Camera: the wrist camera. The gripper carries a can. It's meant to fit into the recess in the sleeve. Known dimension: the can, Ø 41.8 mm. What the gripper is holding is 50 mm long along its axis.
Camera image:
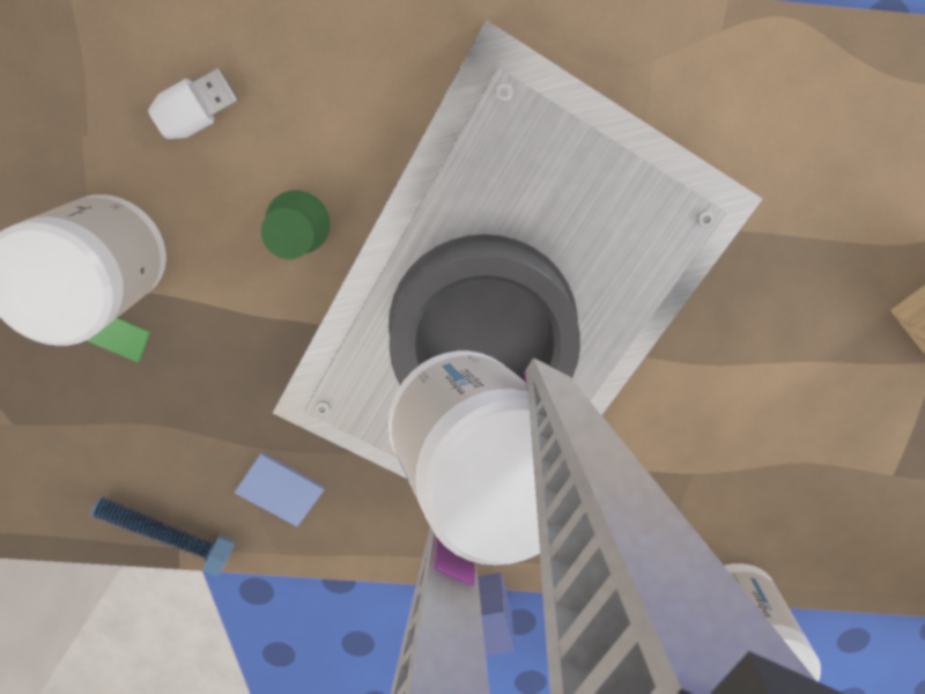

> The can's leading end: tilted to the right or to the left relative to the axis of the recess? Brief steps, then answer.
Leading end at (456, 417)
30 mm back along its center line: (486, 455)
If it were straight, that would be at (456, 473)
The difference has a component of 31.2 px to the right
At about 3.87 px/mm, that's 31.2 / 3.87 = 8.1 mm
Its back end leans asin(8.1 / 30) = 16° that way, so its leading end points to the left
Answer: left
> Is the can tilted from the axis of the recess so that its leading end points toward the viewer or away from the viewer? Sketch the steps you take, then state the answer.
Leading end at (456, 417)
30 mm back along its center line: (486, 455)
If it were straight, that would be at (456, 473)
The difference has a component of 13.8 px toward the viewer
At about 3.32 px/mm, that's 13.8 / 3.32 = 4.2 mm
Its back end leans asin(4.2 / 30) = 8° that way, so its leading end points away from the viewer
Answer: away
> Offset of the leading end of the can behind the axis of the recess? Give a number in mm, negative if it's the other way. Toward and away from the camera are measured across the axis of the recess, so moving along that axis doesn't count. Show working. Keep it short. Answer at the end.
Leading end at (456, 417), recess at (484, 348)
Gap along the axis ≈ 37.0 mm
Pushed straight in, it lands at (457, 366)
Its miss has a component of 17.0 px away from the viewer
Scale that way ≈ 2.67 px/mm
Offset = 17.0 / 2.67 = 6.4 mm
Answer: 6.4
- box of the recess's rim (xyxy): [415, 281, 554, 410]
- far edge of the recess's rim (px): (486, 410)
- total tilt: 18°
